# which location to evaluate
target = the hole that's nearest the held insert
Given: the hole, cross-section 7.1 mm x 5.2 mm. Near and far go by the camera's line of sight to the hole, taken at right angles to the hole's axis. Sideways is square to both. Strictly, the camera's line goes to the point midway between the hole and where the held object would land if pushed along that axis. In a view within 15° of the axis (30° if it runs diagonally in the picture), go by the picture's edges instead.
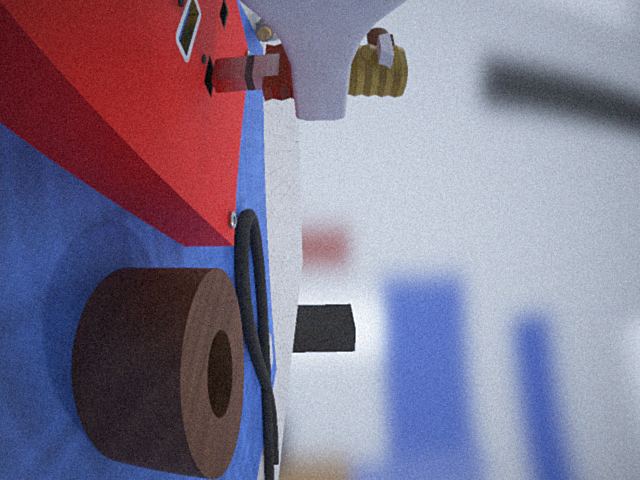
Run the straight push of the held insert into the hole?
Yes. It's lined up and straight, so guide it straight in.
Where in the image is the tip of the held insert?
[215, 75]
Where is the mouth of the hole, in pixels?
[210, 76]
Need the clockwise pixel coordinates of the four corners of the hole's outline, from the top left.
[209, 56], [215, 71], [211, 96], [204, 81]
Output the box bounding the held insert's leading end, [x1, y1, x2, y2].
[210, 58, 219, 93]
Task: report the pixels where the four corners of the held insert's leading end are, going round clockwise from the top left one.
[215, 58], [219, 71], [216, 93], [210, 80]
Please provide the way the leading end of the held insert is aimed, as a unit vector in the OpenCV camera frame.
[-1.00, 0.02, 0.00]
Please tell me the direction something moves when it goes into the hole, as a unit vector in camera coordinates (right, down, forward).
[-1.00, 0.02, 0.00]
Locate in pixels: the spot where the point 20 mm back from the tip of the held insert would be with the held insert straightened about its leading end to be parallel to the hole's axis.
[310, 69]
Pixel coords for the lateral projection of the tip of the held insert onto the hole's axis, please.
[215, 75]
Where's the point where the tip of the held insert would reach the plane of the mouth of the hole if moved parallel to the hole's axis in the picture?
[210, 76]
